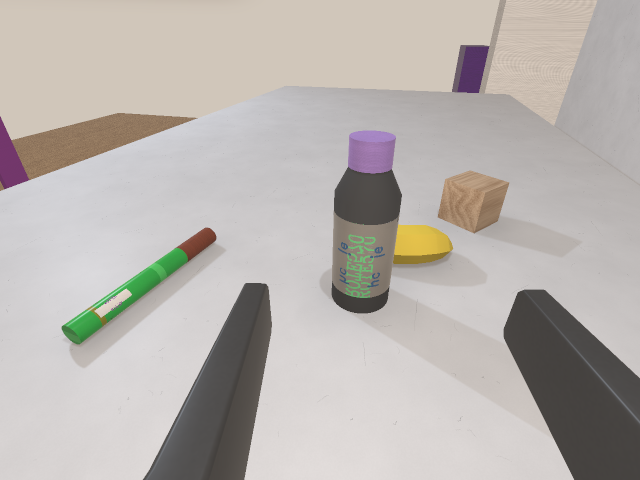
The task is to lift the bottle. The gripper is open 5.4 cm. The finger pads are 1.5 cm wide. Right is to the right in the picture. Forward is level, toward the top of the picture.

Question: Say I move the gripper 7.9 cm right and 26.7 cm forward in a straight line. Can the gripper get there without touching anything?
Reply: No
